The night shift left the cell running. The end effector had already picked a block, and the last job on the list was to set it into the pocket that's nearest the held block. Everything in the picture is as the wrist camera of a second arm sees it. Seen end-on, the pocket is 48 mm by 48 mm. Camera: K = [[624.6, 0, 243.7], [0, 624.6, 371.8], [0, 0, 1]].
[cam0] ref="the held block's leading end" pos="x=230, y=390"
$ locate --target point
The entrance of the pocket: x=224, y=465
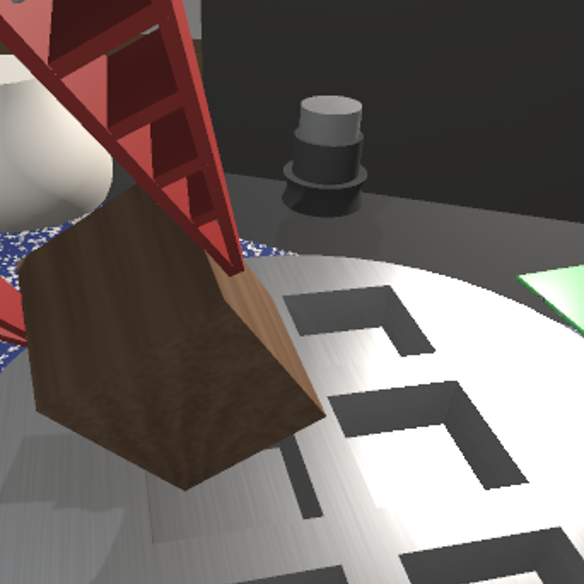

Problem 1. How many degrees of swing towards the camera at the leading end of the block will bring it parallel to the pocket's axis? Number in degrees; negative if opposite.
22
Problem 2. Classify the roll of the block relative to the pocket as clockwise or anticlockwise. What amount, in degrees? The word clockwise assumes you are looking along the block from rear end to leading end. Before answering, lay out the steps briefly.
Across its leading end, its midline runs from x=166, y=425 to x=297, y=352
Matched to the pocket, that would run from x=165, y=422 to x=298, y=355
So it's rolled about 3° anticlockwise
So: anticlockwise, 3 degrees
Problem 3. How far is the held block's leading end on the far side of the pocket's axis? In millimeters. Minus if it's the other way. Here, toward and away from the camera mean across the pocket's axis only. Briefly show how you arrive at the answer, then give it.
Leading end at x=230, y=390, pocket at x=224, y=465
Gap along the axis ≈ 21.8 mm
Pushed straight in, it lands at x=230, y=441
Its miss has a component of 23.1 px further from the camera
Scale that way ≈ 2.4 px/mm
Offset = 23.1 / 2.4 = 9.6 mm
So: 9.6
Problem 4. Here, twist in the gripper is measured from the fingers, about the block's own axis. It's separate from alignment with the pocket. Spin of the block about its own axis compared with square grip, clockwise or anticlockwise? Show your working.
Across its leading end, its midline runs from x=166, y=425 to x=297, y=352
Square in the fingers, that would run from x=164, y=412 to x=301, y=366
So it's rolled about 12° anticlockwise
So: anticlockwise
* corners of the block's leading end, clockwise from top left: x=150, y=368, x=271, y=297, x=326, y=416, x=184, y=491
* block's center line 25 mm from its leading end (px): x=187, y=351
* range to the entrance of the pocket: 19.2 cm
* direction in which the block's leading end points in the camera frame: [0.43, 0.42, 0.80]
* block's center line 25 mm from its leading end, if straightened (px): x=230, y=320
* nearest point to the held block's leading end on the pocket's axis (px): x=224, y=412
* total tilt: 34 degrees
